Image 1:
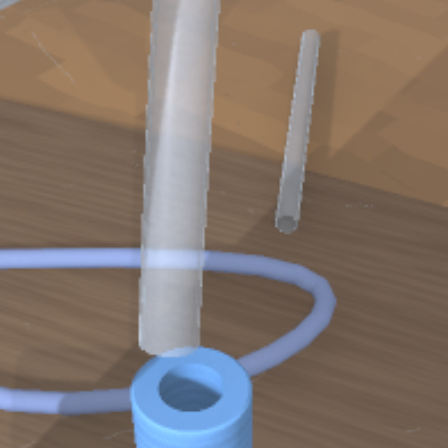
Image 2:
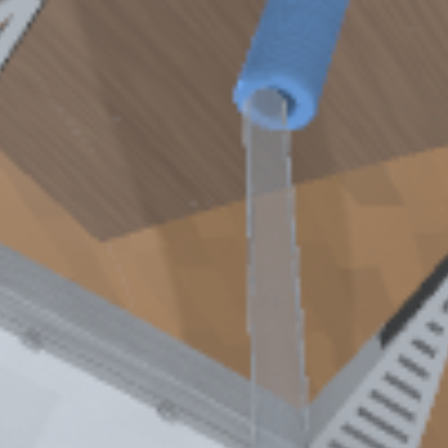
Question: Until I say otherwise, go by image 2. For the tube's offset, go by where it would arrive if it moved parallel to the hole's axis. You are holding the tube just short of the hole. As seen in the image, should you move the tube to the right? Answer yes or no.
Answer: Yes

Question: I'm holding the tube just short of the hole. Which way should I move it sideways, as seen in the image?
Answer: Right.

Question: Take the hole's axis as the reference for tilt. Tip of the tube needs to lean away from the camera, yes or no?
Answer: No

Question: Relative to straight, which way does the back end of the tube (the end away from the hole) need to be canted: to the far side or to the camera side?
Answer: Far side

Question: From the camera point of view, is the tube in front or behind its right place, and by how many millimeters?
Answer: In front, 4 mm

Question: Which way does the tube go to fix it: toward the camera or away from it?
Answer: Away from the camera, 4 mm.

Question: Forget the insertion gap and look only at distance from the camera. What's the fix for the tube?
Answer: Move it away from the camera.

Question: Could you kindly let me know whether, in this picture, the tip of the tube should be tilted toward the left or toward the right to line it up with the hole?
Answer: The tip should be tilted toward the right.
